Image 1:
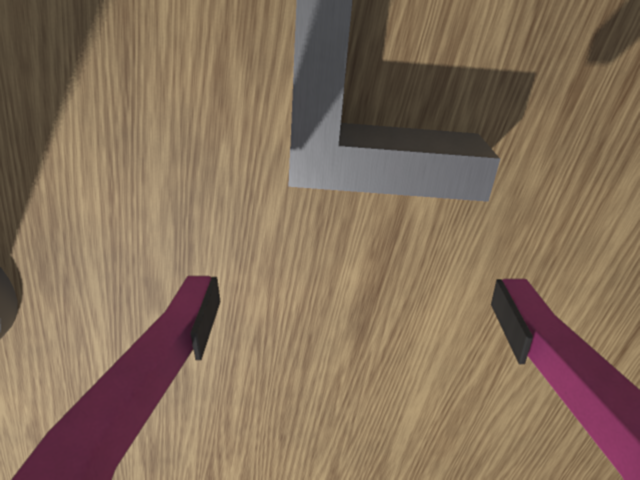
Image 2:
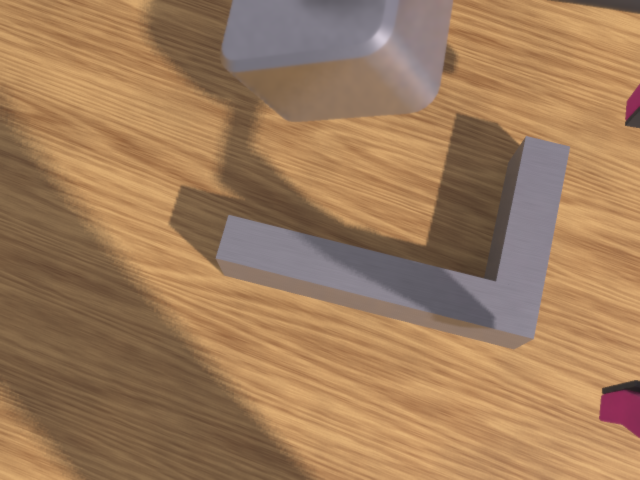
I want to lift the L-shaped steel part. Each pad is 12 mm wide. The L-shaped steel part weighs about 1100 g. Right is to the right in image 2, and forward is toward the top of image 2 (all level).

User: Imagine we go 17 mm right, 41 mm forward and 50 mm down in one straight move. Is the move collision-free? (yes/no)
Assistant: yes
